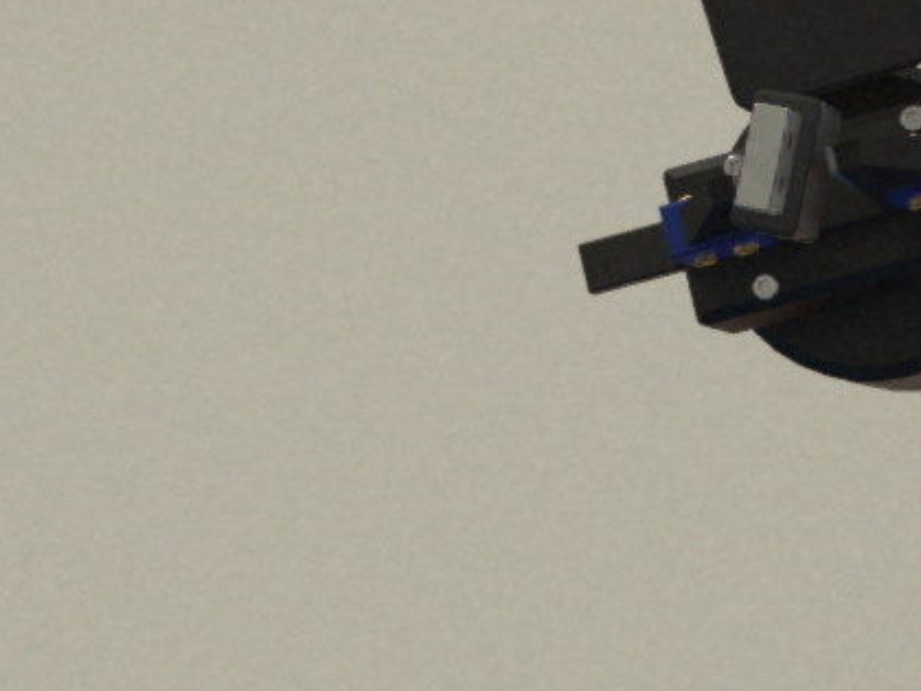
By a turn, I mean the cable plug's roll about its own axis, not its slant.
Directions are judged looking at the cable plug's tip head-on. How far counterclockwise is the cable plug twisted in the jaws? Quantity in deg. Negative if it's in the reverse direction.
-26
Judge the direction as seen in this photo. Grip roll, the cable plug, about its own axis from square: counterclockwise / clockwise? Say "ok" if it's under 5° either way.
Clockwise
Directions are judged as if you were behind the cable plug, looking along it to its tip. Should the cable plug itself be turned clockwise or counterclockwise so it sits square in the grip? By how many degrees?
26° clockwise
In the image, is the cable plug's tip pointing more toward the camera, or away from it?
Toward
